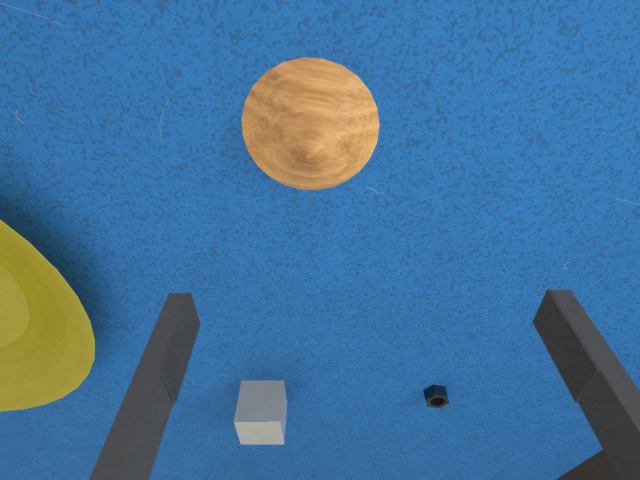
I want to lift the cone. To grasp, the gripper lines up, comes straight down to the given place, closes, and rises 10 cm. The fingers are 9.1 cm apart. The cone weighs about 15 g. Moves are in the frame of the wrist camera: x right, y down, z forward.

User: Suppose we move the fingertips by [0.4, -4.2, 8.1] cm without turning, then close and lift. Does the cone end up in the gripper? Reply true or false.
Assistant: false

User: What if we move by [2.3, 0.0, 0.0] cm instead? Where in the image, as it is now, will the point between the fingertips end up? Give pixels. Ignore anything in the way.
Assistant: [450, 307]

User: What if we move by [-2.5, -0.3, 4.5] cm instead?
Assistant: [287, 278]
